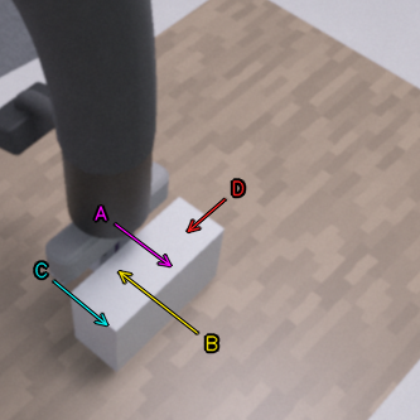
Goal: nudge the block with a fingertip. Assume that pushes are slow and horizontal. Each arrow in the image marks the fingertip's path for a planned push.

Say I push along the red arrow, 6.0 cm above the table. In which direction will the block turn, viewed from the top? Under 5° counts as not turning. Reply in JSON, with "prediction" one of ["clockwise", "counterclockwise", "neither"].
{"prediction": "neither"}
